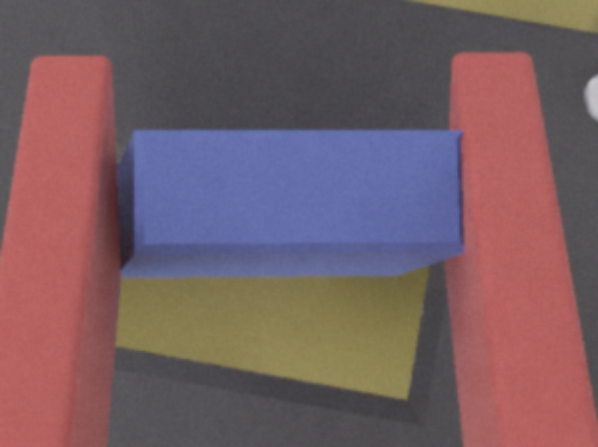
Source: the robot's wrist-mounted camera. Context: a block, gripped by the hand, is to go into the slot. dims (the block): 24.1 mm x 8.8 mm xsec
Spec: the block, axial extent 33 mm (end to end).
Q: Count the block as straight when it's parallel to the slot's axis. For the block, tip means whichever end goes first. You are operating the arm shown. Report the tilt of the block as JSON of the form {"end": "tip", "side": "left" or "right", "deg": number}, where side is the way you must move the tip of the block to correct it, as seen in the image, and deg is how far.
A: {"end": "tip", "side": "right", "deg": 8}
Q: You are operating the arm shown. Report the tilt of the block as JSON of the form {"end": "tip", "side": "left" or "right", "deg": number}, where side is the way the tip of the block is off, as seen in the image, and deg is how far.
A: {"end": "tip", "side": "left", "deg": 8}
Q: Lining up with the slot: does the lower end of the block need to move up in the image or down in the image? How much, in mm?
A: down, 5.1 mm
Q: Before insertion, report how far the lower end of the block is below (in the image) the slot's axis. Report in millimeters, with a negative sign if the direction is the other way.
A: -5.1
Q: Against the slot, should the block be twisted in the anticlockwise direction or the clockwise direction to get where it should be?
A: clockwise
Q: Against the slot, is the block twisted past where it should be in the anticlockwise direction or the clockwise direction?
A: anticlockwise
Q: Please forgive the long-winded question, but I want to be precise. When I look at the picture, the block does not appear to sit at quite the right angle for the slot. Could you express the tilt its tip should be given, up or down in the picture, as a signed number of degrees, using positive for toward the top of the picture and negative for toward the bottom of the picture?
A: +7°
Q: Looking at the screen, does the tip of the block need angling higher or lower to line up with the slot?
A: Higher
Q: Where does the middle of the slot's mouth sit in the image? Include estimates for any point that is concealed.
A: (248, 280)
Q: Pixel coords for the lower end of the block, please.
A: (255, 224)
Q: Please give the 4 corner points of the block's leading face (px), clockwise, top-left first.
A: (122, 181), (384, 180), (387, 267), (122, 269)
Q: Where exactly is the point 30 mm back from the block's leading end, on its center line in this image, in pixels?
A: (297, 194)
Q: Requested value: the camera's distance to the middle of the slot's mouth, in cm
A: 20.5 cm
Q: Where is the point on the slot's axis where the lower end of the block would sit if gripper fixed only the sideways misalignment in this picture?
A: (245, 285)
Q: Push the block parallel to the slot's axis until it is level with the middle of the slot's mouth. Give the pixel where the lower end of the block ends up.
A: (257, 221)
